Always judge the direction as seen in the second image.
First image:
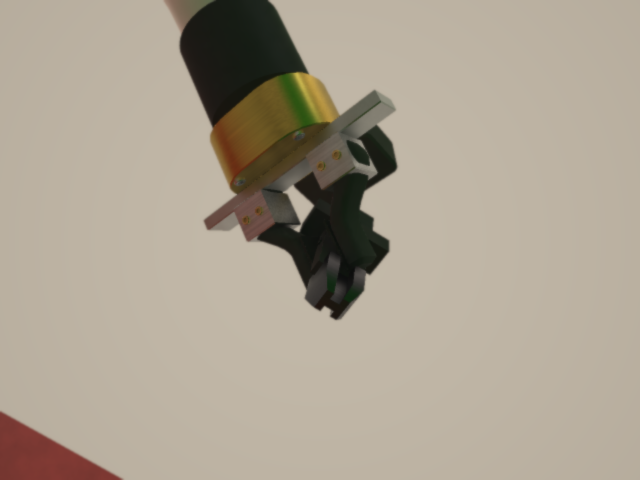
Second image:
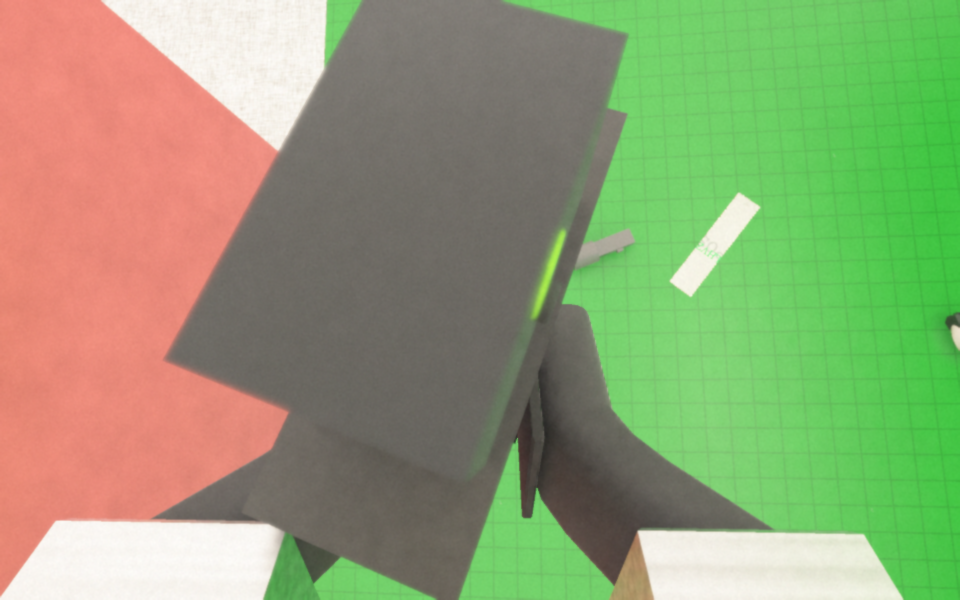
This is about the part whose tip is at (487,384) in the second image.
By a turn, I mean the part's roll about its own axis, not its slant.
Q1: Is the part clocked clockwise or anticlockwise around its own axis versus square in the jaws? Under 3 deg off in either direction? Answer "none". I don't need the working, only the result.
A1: clockwise
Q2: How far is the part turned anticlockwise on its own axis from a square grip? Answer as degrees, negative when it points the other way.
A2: -19.6
